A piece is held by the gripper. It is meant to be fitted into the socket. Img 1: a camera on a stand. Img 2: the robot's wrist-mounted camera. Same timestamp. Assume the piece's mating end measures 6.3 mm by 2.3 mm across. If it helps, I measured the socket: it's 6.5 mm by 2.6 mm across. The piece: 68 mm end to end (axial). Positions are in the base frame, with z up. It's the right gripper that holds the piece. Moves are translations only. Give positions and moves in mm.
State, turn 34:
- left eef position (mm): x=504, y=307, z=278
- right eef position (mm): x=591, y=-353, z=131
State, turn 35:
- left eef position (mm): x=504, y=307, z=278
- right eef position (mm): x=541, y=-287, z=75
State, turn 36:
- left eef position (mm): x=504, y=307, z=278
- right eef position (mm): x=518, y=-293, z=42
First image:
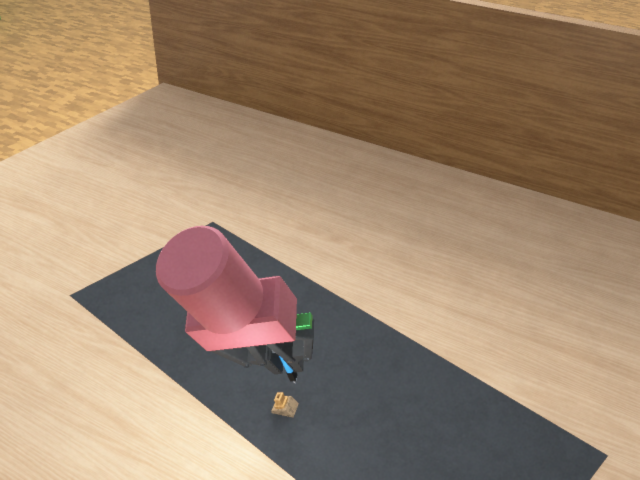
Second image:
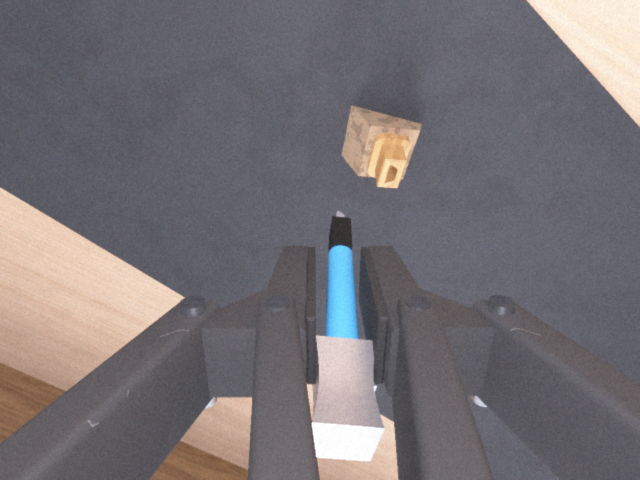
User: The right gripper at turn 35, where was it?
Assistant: x=541, y=-287, z=75

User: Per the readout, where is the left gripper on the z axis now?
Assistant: 278
